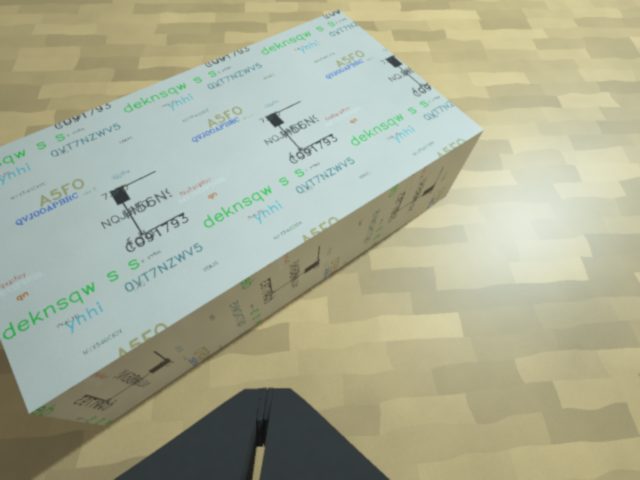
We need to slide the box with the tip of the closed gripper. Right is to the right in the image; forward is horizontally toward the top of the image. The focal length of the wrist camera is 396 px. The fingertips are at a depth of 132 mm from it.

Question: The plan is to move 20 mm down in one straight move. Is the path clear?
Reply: Yes.

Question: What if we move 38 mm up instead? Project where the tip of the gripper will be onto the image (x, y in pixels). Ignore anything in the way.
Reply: [257, 380]

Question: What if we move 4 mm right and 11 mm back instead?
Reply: [278, 437]

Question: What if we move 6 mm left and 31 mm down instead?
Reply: [257, 409]
